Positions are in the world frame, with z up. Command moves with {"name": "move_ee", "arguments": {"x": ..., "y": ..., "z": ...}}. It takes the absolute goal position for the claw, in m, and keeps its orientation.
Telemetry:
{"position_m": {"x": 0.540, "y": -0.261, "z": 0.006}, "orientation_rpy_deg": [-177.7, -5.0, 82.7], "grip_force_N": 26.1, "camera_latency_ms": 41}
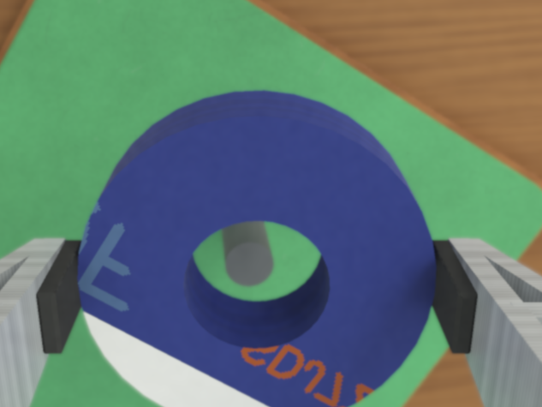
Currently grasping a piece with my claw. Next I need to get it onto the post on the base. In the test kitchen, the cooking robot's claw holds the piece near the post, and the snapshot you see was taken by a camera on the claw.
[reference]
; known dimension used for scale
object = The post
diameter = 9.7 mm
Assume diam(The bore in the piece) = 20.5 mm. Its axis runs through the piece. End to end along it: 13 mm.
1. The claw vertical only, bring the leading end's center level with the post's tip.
{"name": "move_ee", "arguments": {"x": 0.540, "y": -0.261, "z": -0.019}}
